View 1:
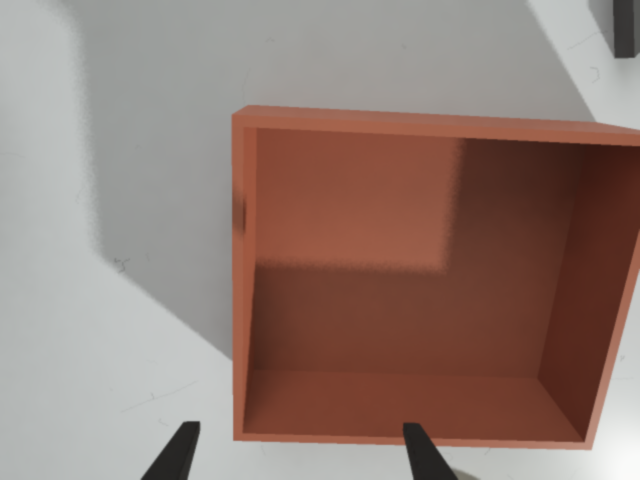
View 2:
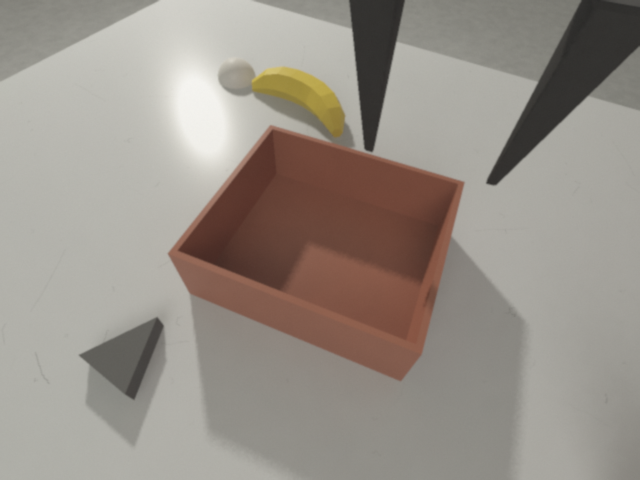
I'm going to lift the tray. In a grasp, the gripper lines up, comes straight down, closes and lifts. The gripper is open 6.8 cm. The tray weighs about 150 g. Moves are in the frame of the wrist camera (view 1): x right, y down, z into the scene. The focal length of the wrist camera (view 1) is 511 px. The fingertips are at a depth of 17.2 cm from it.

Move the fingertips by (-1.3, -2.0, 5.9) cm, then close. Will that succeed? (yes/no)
yes

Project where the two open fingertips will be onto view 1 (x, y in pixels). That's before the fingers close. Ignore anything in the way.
(203, 332) and (353, 334)

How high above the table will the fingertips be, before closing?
2.3 cm
